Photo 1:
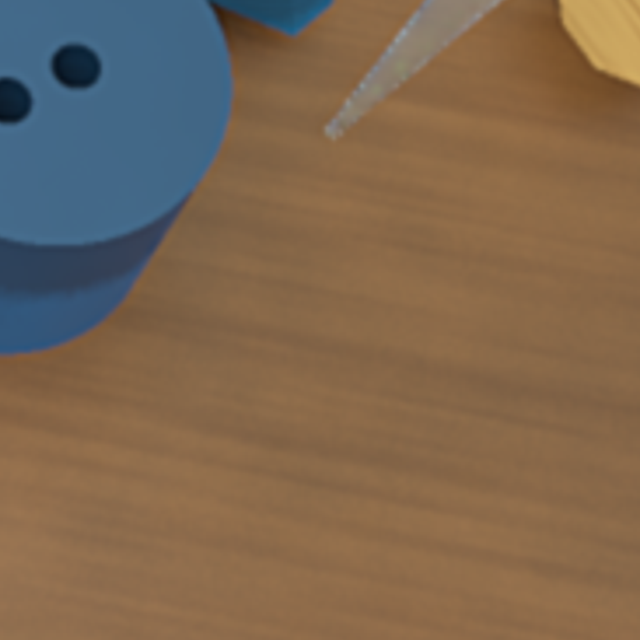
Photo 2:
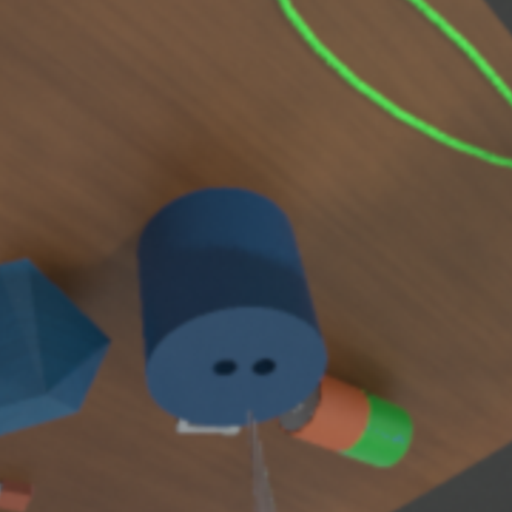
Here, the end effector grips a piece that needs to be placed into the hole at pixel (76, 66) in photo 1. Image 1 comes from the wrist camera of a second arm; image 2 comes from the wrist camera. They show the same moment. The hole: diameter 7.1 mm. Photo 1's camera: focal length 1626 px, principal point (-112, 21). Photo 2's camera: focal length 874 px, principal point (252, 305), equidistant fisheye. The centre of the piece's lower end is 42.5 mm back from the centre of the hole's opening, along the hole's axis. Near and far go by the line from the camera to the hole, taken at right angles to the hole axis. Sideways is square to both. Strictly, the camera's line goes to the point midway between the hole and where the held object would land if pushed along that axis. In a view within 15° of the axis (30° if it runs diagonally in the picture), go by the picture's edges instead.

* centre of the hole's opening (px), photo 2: (224, 367)
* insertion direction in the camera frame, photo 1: [-0.06, 0.45, 0.89]
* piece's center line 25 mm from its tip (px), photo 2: (264, 504)
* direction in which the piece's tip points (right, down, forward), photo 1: [-0.11, 0.43, 0.90]
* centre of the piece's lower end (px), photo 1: (332, 132)
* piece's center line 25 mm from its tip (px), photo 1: (426, 34)
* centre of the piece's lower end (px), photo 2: (249, 412)
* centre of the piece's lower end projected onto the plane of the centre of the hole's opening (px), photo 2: (226, 281)
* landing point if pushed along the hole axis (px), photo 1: (232, 260)
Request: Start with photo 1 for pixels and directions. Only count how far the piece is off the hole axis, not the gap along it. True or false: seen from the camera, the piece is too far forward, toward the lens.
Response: True
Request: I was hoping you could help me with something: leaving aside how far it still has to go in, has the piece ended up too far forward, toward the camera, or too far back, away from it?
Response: forward
